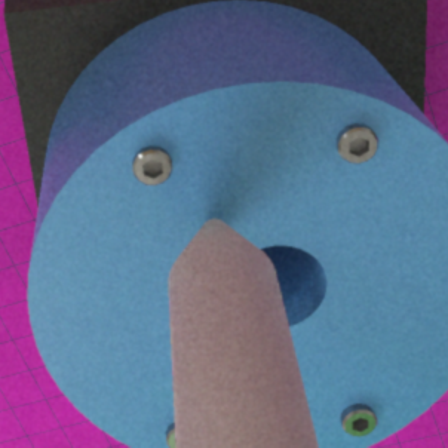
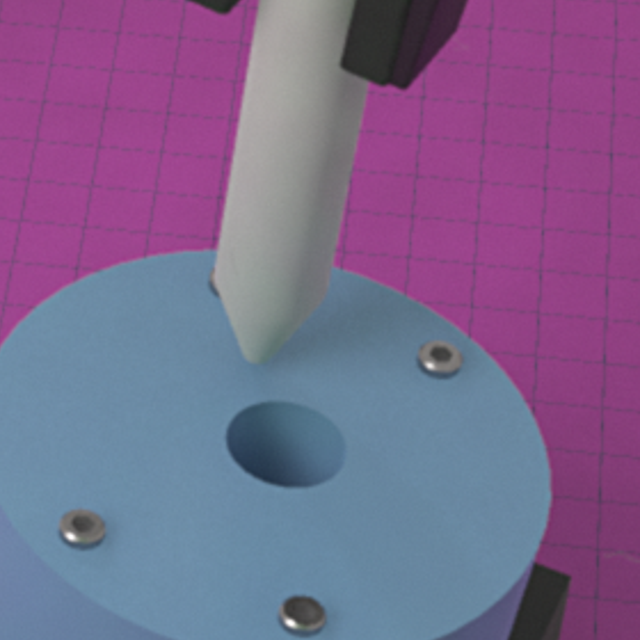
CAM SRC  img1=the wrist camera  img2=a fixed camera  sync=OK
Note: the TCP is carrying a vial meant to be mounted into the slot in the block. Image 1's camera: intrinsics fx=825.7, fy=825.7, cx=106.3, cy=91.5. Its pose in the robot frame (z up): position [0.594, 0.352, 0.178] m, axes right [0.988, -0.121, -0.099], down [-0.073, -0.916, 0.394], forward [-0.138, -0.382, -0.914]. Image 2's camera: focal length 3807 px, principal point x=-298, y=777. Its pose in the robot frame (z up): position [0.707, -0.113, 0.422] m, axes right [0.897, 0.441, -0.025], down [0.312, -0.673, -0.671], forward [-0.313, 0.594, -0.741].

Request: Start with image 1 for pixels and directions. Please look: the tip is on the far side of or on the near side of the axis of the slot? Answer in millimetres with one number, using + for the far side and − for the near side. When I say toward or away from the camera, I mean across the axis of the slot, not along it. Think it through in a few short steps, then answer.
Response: Image 1: tip at x=214, y=229, slot at x=276, y=288
Image 2: tip at x=257, y=354, slot at x=286, y=444
Let g be the gap along the axis, d the offset away from image 1's camera, and s the offset to the right in image 1
s ≈ -7.3 mm
In image 1 it looks -11.3 mm out along the axis: 0.61 g + 0.79 d + 0.03 s = -11.3
In image 2 it looks 11.2 mm out along the axis: 0.72 g - 0.69 d - 0.01 s = 11.2
Solving: g = 1.2 mm, d = -14.9 mm
Answer: -14.9
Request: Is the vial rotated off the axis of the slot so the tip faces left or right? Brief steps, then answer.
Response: Tip at x=214, y=229
30 mm back along its center line: x=233, y=359
If it were straight, that would be at x=242, y=356
The difference has a component of 10.1 px left
At about 7.86 px/mm, that's 10.1 / 7.86 = 1.3 mm
Its tail end leans asin(1.3 / 30) = 2° that way, so its tip points right
Answer: right
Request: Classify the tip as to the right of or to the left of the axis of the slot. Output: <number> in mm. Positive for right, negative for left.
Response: -7.3
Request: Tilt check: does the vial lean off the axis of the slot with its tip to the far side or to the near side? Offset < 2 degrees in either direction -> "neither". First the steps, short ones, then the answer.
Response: Tip at x=214, y=229
30 mm back along its center line: x=233, y=359
If it were straight, that would be at x=242, y=356
The difference has a component of 1.6 px to the far side
At about 6.26 px/mm, that's 1.6 / 6.26 = 0.3 mm
Its tail end leans asin(0.3 / 30) = 1° that way, so its tip points to the near side
Answer: neither
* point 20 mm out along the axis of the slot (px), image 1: x=302, y=371
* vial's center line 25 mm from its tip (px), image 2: x=281, y=220
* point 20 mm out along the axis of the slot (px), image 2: x=313, y=339
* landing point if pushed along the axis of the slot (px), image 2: x=255, y=360
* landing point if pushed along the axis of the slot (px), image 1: x=213, y=225
